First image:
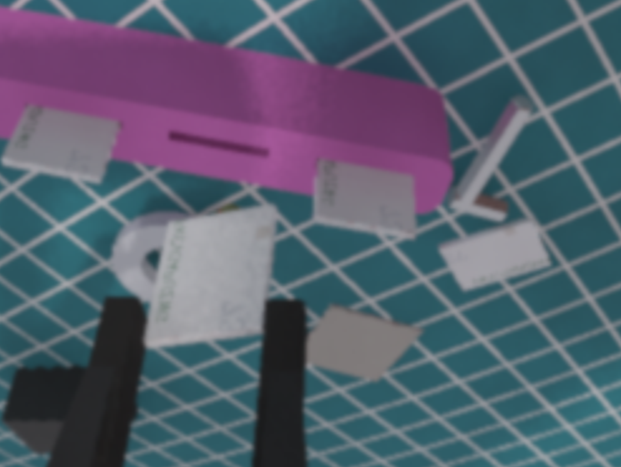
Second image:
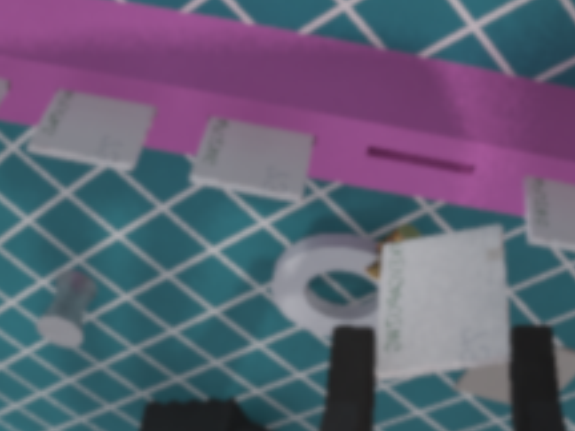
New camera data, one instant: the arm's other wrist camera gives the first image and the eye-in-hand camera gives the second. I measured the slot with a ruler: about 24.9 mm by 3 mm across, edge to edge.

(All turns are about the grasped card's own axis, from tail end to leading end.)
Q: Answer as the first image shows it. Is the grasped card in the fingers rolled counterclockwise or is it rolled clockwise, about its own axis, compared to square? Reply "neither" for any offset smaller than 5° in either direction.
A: counterclockwise

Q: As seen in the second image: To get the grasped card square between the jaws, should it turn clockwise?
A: yes

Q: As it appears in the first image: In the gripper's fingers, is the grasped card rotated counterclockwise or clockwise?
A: counterclockwise
